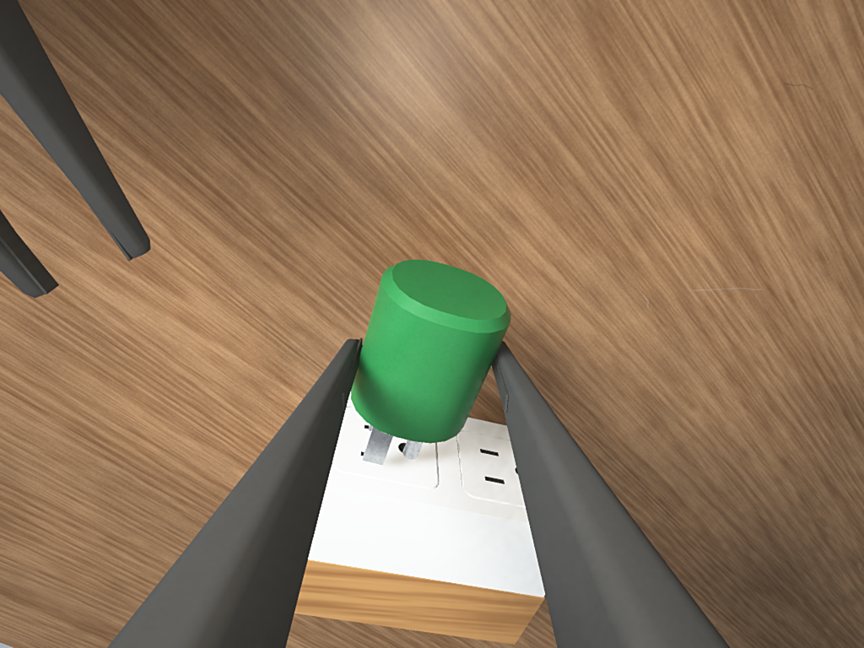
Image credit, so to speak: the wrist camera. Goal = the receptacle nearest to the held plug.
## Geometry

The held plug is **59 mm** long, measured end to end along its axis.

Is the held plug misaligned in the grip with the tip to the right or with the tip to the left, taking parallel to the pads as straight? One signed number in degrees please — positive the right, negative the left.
-16

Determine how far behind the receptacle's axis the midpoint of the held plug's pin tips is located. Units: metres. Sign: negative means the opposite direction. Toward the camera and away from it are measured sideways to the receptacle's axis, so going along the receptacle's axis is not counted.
-0.0061

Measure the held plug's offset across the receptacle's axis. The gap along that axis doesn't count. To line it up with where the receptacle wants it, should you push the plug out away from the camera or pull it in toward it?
Push out

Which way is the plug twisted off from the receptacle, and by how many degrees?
Clockwise, 3°

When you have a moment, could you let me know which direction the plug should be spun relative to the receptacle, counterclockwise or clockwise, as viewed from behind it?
Counterclockwise

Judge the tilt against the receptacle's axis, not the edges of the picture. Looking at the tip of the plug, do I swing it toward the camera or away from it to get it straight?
Toward

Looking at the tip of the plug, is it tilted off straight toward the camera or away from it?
Away
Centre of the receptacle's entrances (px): [388, 444]
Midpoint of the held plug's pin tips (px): [391, 450]
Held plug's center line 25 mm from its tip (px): [413, 389]
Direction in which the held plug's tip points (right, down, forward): [-0.29, 0.82, 0.50]
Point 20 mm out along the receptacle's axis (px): [404, 396]
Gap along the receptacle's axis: 0.0037 m
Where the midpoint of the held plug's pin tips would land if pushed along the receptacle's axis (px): [388, 458]
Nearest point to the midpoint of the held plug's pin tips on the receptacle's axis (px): [391, 436]
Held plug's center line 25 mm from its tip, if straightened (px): [413, 386]
